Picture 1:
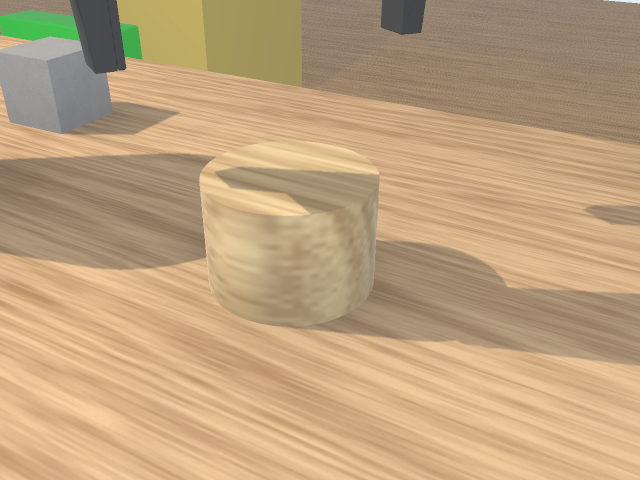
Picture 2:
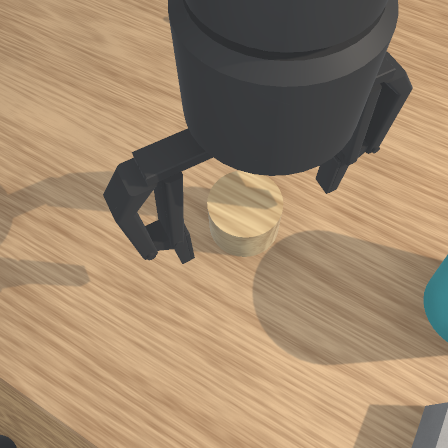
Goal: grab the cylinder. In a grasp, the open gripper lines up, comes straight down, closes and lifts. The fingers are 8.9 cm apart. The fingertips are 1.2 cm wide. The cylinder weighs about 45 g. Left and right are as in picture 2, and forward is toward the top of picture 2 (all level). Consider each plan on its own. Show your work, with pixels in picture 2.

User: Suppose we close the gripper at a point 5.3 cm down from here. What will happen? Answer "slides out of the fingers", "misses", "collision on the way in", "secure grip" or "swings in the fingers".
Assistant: Open fingertips: (197, 278) and (307, 223)
Their height above the table: 1.3 cm
Way in: clear.
The fingers overlap it by 2.3 cm from their tips.
They meet a corner or a slope.
That's too steep for friction to hold.
Answer: slides out of the fingers

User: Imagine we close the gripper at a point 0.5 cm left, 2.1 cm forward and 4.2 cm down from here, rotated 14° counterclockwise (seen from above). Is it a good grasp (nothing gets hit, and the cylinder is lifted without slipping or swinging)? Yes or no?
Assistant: Open fingertips: (197, 256) and (290, 180)
Their height above the table: 2.4 cm
Way in: clear.
The fingers overlap it by 1.2 cm from their tips.
Width at the pads: 5.1 cm
Once gripped, the pads press on it head-on.
Weight: about 45 g
Center of mass: (244, 214), 0.5 cm horizontally from the middle of where it's gripped
The pads can hold that.
Answer: Yes
